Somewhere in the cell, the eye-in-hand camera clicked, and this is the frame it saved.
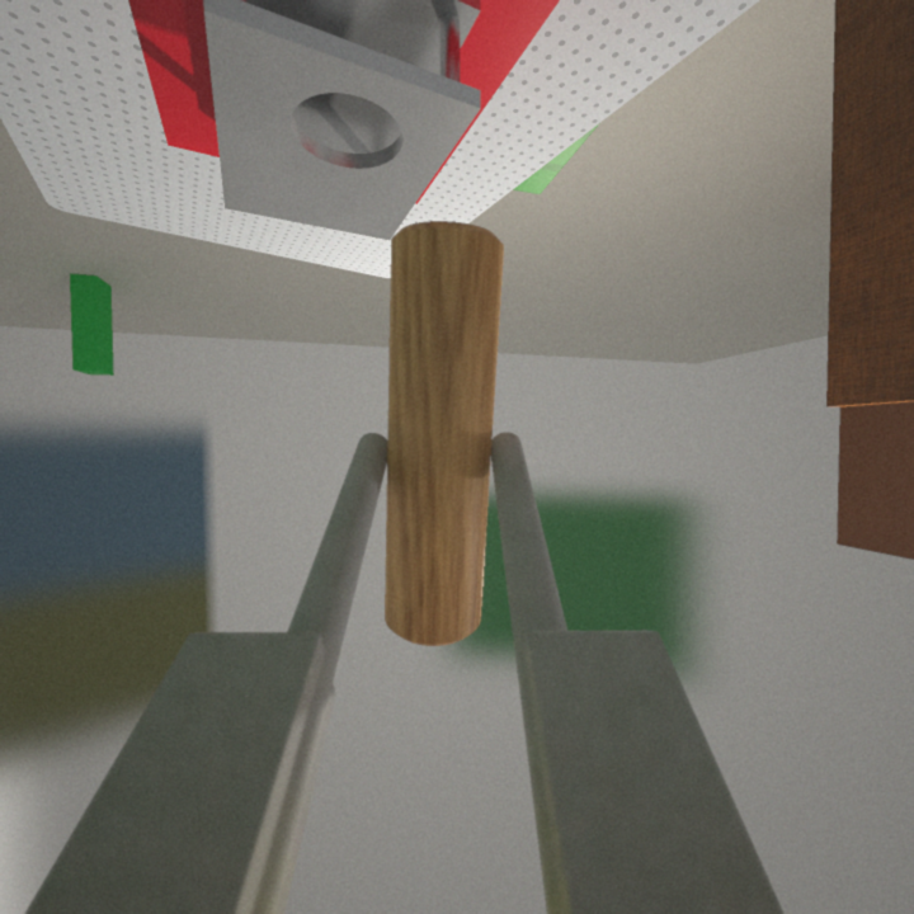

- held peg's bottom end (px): (448, 236)
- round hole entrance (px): (348, 135)
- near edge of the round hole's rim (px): (341, 93)
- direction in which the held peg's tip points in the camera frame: [0.05, -0.98, -0.19]
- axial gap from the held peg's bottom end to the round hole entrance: 29.2 mm
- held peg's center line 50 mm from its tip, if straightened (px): (449, 441)
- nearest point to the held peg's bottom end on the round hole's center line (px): (350, 249)
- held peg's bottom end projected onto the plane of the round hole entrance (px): (447, 114)

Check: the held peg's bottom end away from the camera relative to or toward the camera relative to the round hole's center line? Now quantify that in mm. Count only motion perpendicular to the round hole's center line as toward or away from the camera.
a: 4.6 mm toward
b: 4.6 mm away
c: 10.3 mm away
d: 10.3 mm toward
d

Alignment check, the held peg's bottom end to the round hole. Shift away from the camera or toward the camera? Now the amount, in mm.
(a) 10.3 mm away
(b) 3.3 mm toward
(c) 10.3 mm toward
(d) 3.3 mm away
a

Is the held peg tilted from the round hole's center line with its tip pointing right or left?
right

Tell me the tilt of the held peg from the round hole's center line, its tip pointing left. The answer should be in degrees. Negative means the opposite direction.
-2

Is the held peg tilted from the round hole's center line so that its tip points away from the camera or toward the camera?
toward
